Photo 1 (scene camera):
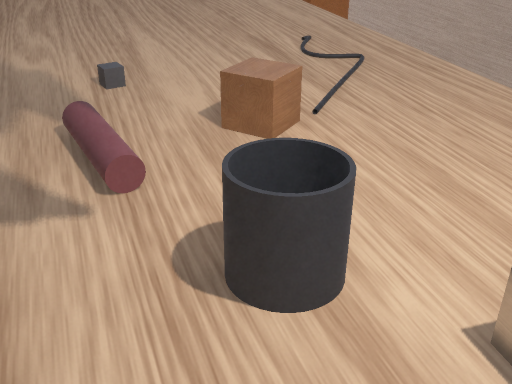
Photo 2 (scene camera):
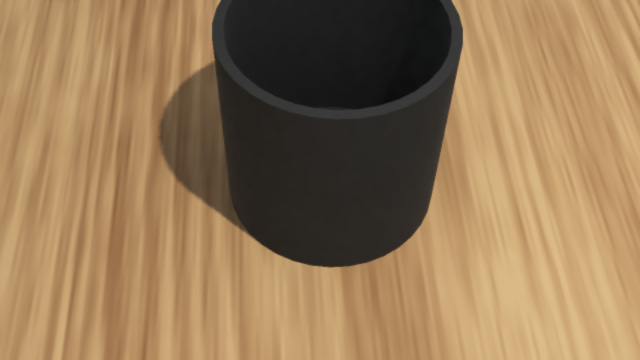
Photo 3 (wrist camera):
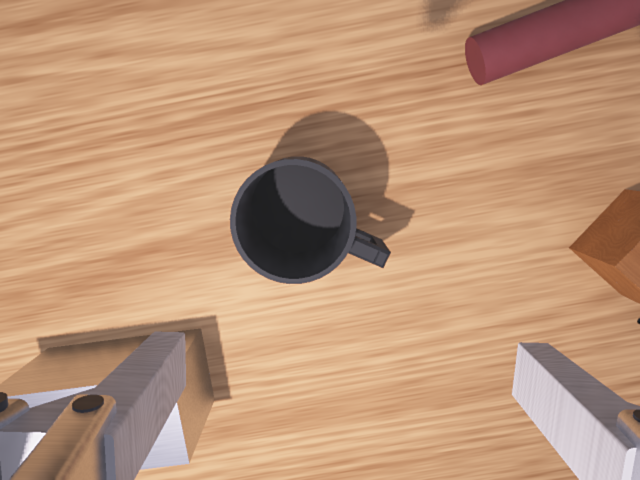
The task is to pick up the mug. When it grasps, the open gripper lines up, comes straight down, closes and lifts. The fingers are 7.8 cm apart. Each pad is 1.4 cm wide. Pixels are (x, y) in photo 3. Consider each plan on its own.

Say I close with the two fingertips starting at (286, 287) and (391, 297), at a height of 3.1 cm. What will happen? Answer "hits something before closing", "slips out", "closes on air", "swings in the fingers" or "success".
closes on air

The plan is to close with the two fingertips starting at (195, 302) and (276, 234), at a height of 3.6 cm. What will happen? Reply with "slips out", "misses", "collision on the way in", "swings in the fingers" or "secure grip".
secure grip

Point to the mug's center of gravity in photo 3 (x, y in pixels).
(303, 216)

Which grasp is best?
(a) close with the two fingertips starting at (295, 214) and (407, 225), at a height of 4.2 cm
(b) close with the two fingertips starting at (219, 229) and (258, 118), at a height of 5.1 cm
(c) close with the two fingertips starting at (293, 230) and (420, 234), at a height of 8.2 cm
(a)

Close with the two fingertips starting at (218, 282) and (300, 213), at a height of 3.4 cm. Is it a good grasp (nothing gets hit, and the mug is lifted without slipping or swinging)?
Yes.

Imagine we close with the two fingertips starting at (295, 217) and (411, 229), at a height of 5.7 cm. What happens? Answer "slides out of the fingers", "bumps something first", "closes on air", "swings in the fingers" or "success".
success

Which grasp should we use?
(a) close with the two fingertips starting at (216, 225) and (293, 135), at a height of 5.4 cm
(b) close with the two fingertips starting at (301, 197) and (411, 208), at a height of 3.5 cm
(b)

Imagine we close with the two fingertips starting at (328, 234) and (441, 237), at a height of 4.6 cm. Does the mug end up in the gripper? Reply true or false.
true
